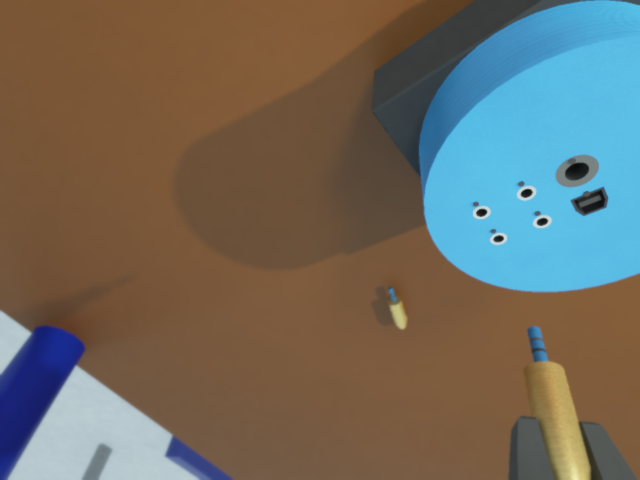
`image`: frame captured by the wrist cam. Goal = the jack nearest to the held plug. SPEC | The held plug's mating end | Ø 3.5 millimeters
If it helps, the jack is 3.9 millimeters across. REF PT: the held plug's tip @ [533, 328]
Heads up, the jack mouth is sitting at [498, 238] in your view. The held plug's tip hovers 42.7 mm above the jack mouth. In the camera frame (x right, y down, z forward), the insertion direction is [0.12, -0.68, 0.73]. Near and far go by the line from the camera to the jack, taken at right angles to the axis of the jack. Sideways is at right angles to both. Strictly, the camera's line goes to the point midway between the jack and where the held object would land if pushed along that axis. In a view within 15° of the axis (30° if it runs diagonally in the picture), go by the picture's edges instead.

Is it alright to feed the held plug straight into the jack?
Not yet. Swing the held plug's tail end 3 degrees right, pivoting on its tip. Shift the held plug 2 mm left and 2 mm to the far side. Then guide it straight in.
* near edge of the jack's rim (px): [497, 235]
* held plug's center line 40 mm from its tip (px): [567, 475]
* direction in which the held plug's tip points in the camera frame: [0.18, -0.67, 0.72]
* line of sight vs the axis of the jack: 44 degrees
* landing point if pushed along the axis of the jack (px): [504, 233]
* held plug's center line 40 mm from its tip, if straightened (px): [578, 476]
